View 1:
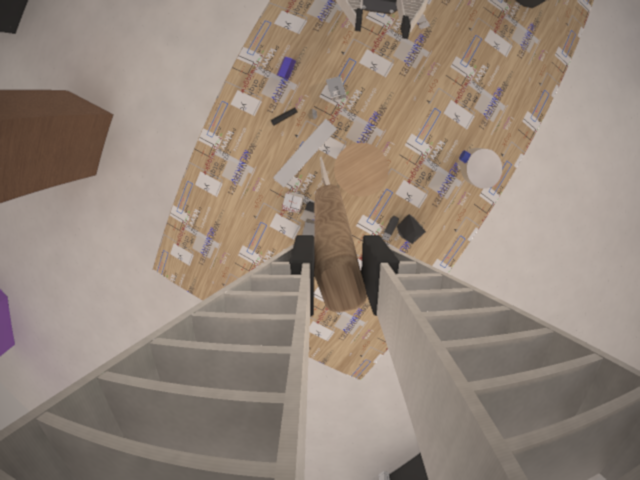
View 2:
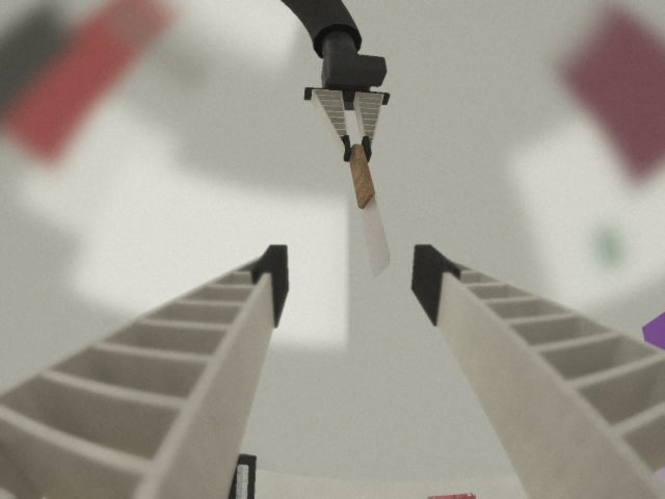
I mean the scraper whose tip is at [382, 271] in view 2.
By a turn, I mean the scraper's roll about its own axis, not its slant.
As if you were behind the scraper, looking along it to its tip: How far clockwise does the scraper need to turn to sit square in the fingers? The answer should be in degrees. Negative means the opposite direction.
17
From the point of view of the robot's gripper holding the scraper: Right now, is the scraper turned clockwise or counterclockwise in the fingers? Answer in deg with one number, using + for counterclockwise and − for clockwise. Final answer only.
17
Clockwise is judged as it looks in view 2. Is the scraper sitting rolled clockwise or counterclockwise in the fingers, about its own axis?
Clockwise
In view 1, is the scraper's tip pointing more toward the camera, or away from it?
Away
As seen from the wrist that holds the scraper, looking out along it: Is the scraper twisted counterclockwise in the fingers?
Yes
